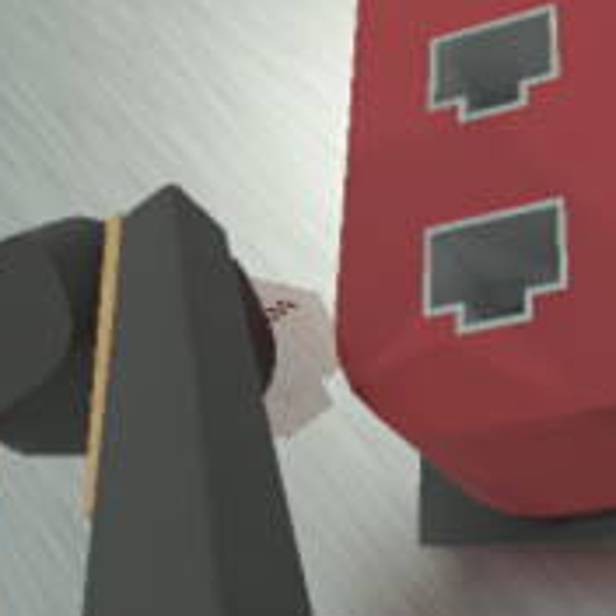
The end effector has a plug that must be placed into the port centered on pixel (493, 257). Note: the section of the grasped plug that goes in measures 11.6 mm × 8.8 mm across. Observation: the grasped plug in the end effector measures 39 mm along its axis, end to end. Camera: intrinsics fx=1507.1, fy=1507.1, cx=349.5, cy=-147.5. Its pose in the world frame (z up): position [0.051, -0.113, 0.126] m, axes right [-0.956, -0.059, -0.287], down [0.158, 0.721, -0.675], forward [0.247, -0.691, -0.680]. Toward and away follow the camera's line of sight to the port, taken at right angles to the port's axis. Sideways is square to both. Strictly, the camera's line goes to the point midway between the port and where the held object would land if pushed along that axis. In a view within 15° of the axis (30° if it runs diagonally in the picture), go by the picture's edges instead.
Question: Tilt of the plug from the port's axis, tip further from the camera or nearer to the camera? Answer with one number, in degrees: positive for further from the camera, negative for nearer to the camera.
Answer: +17

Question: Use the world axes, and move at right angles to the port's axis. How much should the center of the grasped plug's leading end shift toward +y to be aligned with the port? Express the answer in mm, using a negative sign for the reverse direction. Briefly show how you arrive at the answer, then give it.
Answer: Move toward the bottom of the picture ≈ -18.7 mm, along [0.70, 0.70, -0.16]
Move further from the camera ≈ -6.1 mm, along [0.68, -0.72, -0.16]
y: -18.7 × 0.7 + -6.1 × -0.72 = -8.7 mm
=> -8.7

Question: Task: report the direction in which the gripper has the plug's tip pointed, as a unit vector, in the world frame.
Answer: [-0.17, -0.35, -0.92]

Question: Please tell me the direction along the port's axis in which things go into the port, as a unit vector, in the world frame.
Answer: [-0.22, 0.00, -0.97]

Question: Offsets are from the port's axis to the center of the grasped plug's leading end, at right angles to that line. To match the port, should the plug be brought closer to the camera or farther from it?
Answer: Closer

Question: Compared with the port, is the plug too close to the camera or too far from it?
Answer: Too far

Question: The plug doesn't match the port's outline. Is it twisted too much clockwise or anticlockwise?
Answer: anticlockwise

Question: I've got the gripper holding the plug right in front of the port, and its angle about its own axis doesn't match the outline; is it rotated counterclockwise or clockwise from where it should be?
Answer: It's rotated 23° counterclockwise from where it should be.

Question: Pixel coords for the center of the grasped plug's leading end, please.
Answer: (284,363)

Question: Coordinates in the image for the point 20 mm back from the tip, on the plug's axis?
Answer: (156,346)

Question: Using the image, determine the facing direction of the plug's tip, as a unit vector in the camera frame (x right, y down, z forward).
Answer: [0.44, 0.34, 0.83]

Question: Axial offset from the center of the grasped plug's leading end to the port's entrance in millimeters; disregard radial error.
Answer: 4.8 mm

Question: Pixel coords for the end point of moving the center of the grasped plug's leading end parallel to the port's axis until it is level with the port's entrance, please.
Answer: (312,386)

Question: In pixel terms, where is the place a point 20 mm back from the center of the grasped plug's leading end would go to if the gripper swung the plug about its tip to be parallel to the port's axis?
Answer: (150,256)
